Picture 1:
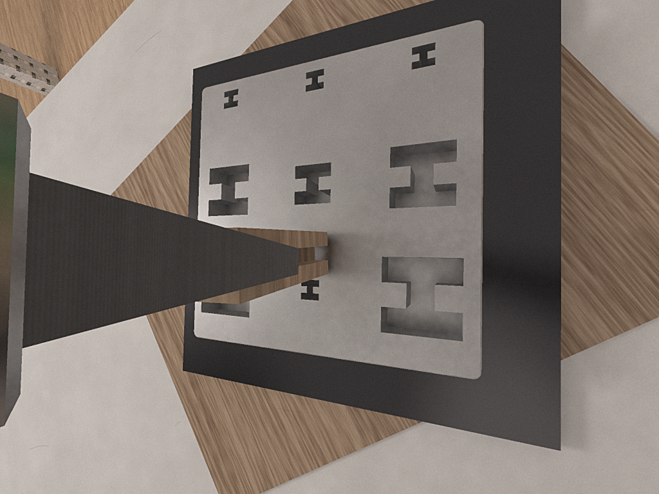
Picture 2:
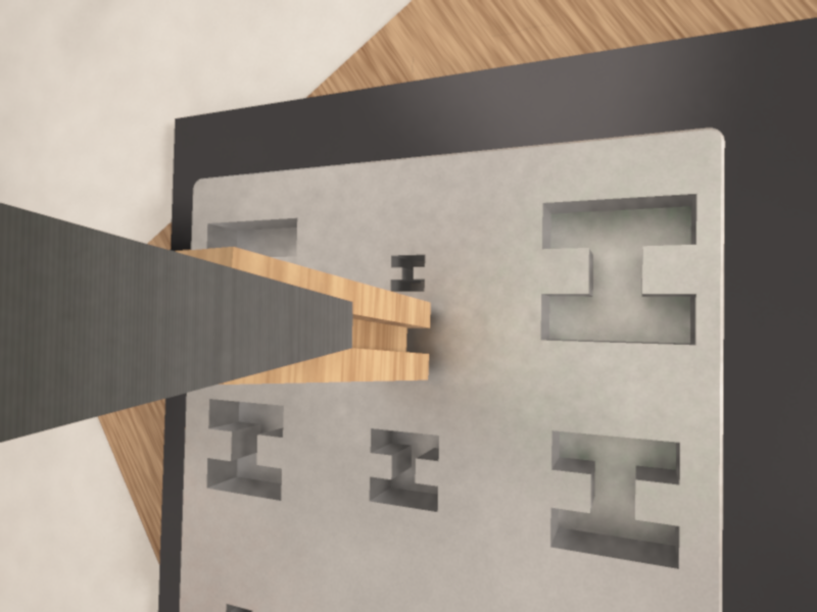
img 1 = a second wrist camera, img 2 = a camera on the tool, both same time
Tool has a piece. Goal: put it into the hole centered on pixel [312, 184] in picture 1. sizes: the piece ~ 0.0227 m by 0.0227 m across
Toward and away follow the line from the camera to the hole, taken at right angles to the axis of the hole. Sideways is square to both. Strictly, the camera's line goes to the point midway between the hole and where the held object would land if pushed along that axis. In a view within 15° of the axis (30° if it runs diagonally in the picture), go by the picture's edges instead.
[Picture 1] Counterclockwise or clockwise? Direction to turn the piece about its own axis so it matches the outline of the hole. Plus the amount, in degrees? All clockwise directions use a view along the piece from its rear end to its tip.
Clockwise, 1 degree

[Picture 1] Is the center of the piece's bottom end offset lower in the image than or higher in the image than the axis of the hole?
Lower

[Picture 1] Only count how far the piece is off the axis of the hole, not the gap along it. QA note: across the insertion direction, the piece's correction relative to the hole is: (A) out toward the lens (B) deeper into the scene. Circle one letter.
B

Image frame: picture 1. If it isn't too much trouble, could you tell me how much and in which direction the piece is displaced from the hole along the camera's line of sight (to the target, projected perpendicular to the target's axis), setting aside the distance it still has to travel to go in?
12.8 mm toward the camera

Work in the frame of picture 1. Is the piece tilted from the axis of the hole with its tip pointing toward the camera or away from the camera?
Away

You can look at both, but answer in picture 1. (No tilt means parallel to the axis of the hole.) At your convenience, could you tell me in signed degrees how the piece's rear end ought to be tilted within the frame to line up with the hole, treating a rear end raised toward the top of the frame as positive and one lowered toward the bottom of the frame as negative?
+3°

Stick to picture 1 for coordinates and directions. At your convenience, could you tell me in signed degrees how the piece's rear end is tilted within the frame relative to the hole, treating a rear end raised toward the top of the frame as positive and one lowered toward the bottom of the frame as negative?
-3°
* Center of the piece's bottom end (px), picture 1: x=308, y=253
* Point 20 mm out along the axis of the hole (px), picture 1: x=295, y=175
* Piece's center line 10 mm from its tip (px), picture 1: x=301, y=253
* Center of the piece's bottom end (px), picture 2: x=395, y=340
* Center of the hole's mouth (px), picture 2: x=403, y=469
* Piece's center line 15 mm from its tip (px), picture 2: x=370, y=337
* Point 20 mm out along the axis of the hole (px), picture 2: x=375, y=486
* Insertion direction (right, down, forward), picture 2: [0.38, 0.03, 0.92]
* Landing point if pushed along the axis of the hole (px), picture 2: x=402, y=340
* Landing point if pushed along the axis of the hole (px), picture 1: x=312, y=253

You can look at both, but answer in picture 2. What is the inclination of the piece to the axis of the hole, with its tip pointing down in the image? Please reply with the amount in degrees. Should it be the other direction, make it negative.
5

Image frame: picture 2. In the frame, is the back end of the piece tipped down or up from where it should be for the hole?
up
